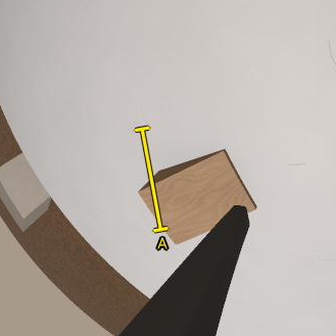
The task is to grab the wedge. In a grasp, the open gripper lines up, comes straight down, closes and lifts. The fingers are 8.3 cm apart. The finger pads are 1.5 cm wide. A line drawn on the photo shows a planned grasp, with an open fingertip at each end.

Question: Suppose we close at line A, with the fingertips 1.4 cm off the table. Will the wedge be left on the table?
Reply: Yes
